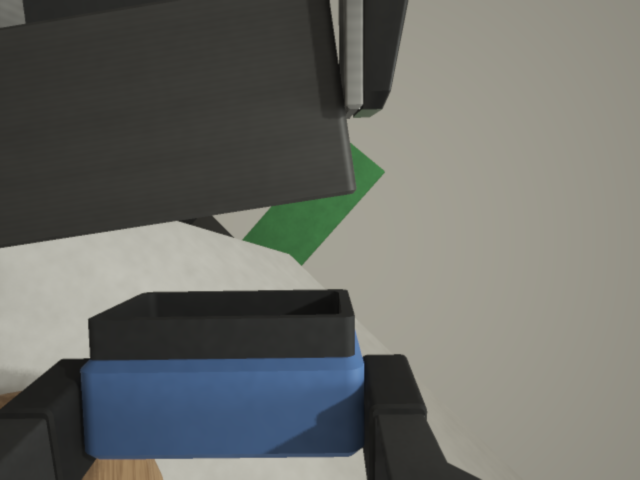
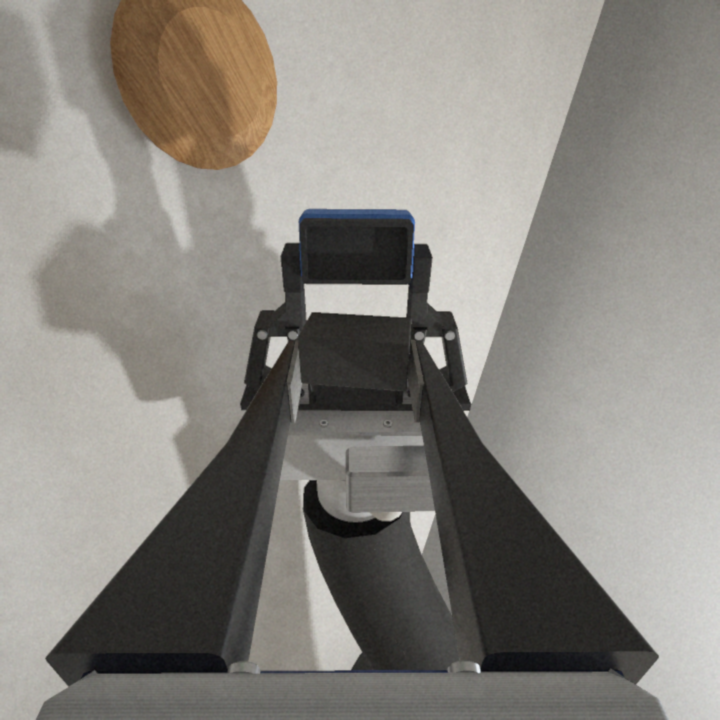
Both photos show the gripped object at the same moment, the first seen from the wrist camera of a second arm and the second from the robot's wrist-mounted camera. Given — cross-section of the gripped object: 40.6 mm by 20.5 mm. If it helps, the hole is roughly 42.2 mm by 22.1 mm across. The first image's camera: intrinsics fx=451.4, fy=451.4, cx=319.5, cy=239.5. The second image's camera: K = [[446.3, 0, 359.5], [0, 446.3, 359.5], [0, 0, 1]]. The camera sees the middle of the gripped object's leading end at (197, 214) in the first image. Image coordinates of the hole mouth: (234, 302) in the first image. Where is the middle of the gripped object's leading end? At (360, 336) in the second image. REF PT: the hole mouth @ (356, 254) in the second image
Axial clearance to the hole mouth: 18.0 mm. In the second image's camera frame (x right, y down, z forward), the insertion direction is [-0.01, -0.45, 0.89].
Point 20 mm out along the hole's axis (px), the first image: (231, 201)
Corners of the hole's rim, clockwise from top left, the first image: (101, 317), (150, 293), (338, 290), (342, 314)
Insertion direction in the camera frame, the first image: [0.02, 1.00, 0.07]
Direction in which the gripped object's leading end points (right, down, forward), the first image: [0.15, 0.98, 0.13]
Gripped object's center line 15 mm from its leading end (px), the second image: (355, 354)
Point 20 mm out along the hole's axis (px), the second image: (356, 266)
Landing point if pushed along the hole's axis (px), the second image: (360, 320)
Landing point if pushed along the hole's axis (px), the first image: (202, 349)

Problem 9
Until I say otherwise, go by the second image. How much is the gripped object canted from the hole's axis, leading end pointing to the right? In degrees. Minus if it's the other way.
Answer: 8

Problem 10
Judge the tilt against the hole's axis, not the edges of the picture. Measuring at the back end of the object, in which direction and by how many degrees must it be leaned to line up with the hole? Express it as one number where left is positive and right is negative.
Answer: -8°

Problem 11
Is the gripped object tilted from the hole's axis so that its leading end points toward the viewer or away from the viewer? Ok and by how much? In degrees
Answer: 3 degrees toward

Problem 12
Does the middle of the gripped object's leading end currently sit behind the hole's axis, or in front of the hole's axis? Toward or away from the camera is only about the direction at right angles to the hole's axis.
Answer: Behind

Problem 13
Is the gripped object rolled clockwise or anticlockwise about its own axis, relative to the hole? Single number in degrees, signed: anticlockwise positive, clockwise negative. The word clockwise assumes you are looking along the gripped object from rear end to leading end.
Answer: 0

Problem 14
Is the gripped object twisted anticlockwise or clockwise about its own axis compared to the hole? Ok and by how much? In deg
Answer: 0 degrees

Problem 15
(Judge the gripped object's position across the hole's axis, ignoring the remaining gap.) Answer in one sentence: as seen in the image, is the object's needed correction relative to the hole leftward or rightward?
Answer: Its needed correction is leftward.

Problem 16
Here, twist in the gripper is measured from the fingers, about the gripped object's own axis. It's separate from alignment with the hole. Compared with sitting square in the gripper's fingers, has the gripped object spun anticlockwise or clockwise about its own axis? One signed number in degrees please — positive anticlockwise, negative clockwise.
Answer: 0
